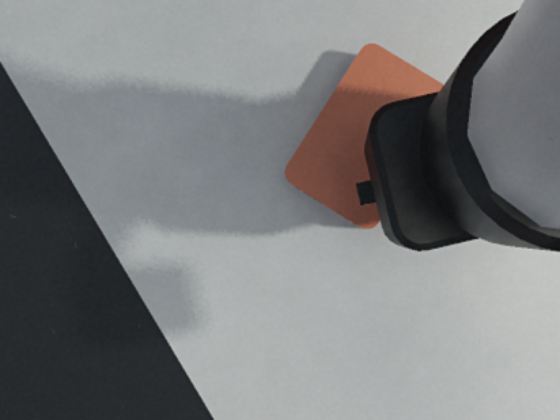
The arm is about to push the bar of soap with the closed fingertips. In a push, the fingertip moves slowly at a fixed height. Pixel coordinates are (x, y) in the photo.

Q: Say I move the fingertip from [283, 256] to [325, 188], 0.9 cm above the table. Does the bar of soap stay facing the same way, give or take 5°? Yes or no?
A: Yes
